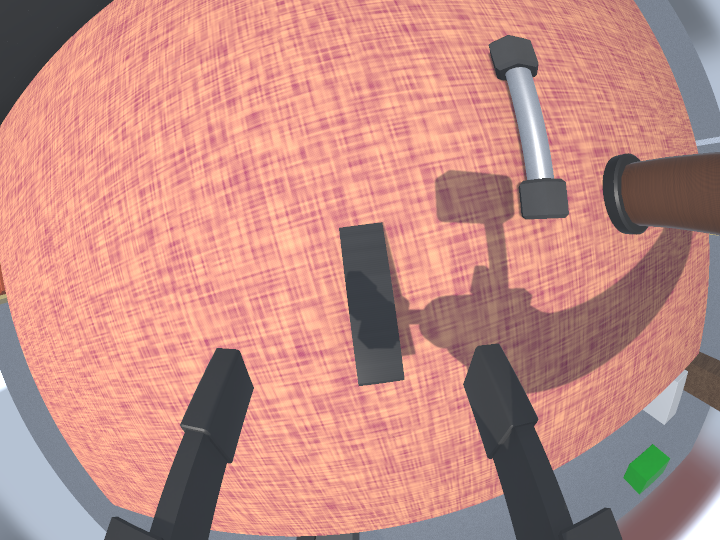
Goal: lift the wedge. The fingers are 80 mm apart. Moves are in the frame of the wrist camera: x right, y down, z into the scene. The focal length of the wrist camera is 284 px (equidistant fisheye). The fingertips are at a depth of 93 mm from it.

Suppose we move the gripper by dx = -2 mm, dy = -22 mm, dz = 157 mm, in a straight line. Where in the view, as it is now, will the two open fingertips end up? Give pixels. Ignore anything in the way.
(311, 286) and (401, 284)

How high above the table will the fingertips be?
-27 mm

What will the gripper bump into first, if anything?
The table
